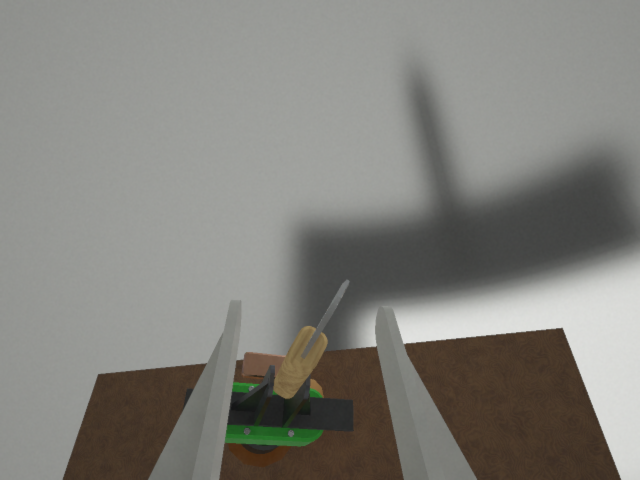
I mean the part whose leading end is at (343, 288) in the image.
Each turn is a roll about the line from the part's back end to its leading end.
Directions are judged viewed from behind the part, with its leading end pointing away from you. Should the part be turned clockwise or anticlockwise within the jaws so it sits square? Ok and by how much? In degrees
26° clockwise

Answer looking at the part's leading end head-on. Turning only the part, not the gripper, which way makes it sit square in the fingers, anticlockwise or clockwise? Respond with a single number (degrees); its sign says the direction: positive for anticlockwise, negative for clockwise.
+26
